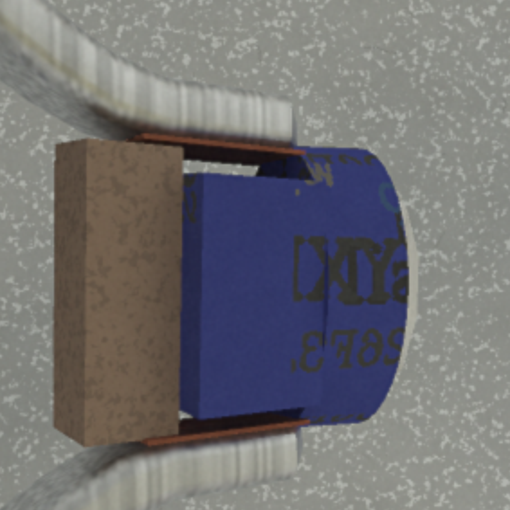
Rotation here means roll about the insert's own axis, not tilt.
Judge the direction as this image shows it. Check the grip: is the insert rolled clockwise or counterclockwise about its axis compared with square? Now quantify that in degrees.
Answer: 5° clockwise
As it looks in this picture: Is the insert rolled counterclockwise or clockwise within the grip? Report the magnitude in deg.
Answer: 5° clockwise
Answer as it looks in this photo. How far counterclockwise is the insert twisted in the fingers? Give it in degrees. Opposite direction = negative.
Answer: -5
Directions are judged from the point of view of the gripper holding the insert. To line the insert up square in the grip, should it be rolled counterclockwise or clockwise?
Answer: Counterclockwise
